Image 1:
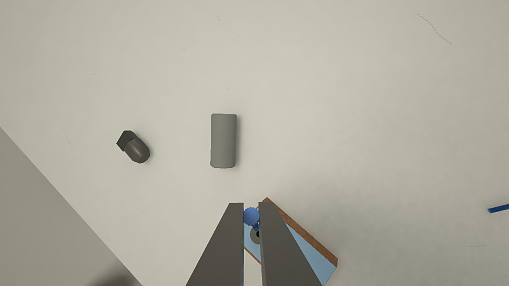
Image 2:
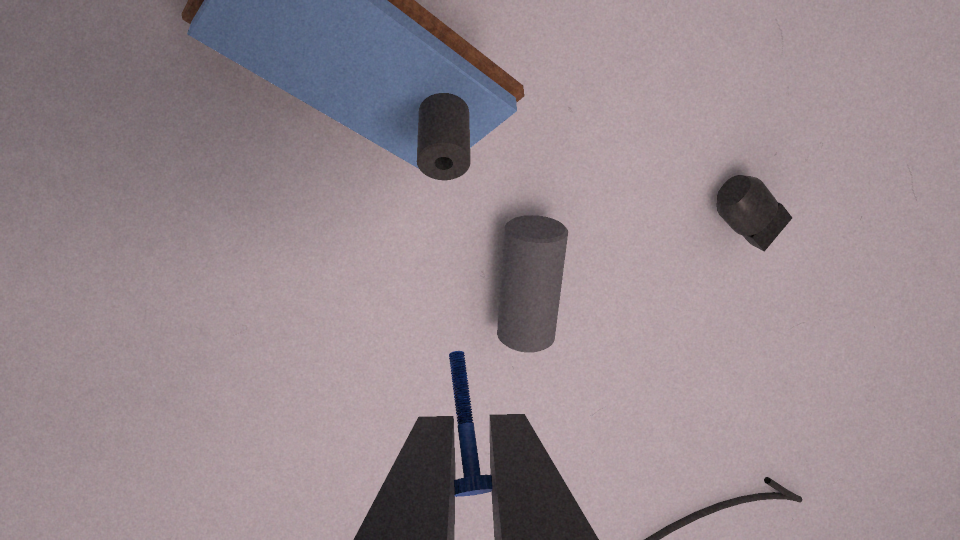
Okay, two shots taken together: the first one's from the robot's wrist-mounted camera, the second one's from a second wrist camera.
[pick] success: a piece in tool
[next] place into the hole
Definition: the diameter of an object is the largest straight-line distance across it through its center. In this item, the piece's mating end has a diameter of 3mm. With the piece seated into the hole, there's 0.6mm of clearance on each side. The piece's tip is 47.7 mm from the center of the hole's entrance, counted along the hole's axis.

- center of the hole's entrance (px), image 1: (259, 234)
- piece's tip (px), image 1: (256, 228)
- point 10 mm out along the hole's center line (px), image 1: (259, 233)
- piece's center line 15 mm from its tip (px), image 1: (253, 221)
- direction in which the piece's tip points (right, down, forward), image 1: [0.10, 0.50, 0.86]
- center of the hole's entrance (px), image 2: (443, 163)
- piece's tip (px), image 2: (456, 353)
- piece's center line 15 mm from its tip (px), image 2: (466, 434)
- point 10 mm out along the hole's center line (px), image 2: (443, 197)
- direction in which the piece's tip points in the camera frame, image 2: [-0.14, -0.89, 0.44]
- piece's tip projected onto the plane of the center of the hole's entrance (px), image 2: (455, 163)
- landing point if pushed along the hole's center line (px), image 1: (255, 234)
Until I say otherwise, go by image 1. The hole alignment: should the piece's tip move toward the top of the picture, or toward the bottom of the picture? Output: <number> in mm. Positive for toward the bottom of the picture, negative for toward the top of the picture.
0.0
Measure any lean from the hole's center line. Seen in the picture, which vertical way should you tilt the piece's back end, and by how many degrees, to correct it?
Down, 7°
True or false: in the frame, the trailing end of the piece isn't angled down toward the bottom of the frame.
True
